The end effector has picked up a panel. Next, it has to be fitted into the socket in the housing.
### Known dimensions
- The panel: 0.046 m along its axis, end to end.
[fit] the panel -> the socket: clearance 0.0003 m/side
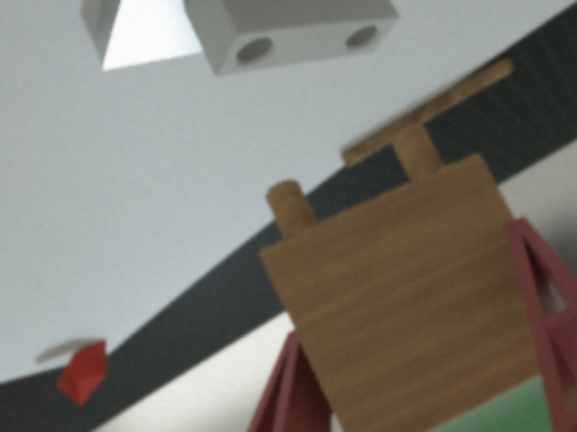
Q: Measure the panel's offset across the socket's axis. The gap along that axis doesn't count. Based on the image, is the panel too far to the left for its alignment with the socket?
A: Yes

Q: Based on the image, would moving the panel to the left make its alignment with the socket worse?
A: Yes

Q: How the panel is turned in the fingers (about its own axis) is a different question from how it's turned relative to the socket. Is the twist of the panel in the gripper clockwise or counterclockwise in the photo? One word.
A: clockwise

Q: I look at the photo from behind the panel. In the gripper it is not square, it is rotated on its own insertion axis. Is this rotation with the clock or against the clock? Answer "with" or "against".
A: with

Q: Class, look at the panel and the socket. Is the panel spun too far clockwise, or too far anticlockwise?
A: anticlockwise

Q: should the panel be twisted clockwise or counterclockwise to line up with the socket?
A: clockwise
